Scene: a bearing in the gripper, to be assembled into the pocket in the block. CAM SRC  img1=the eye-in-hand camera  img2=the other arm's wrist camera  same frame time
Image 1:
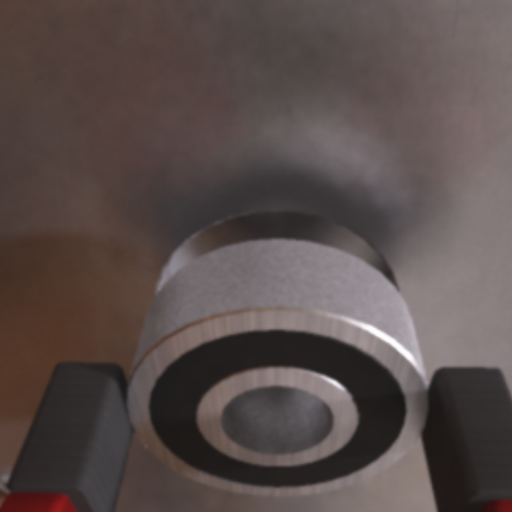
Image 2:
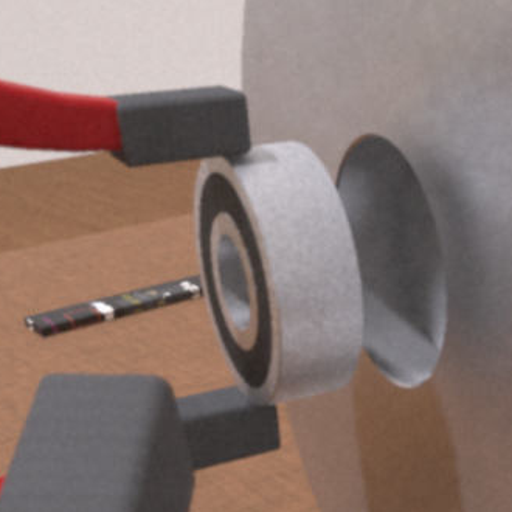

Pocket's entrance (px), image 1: (277, 320)
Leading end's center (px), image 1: (278, 354)
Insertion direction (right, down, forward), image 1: [0.02, -0.74, 0.67]
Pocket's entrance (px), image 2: (384, 263)
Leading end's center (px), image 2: (310, 268)
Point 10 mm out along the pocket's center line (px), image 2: (329, 273)
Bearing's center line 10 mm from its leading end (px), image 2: (253, 278)
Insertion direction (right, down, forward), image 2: [0.89, -0.22, 0.41]
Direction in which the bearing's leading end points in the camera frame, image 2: [0.89, -0.22, 0.41]
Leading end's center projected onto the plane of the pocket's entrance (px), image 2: (374, 257)
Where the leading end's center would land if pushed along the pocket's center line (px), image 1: (278, 304)
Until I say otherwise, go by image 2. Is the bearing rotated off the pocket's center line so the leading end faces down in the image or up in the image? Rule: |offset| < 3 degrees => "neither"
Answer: neither
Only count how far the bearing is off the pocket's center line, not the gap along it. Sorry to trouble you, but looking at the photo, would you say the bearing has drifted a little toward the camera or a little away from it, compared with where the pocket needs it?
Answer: away
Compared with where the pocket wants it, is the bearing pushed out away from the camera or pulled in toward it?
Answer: Pushed out
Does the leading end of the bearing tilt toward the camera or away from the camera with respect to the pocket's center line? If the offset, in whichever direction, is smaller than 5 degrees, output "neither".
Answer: neither
